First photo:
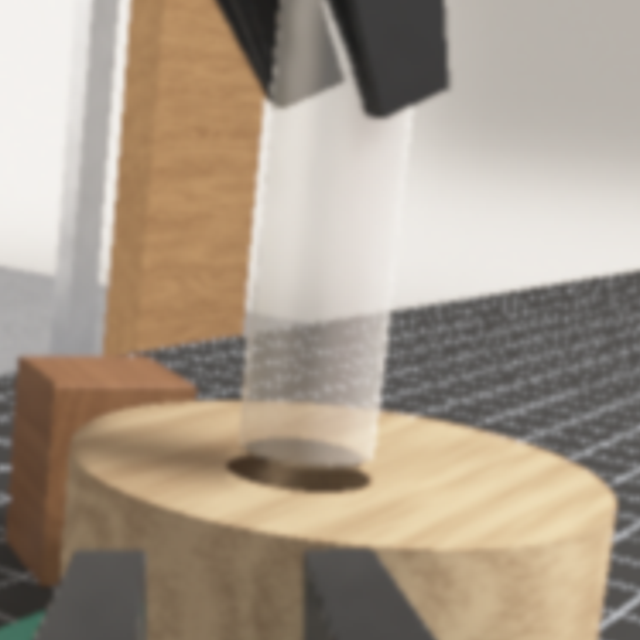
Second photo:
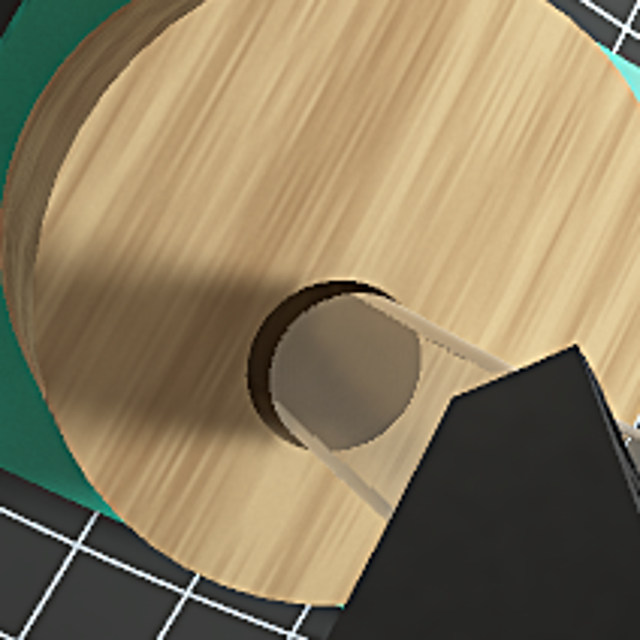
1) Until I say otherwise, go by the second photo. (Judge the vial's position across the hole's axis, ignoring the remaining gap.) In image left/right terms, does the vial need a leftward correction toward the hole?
Yes
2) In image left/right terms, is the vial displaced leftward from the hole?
No
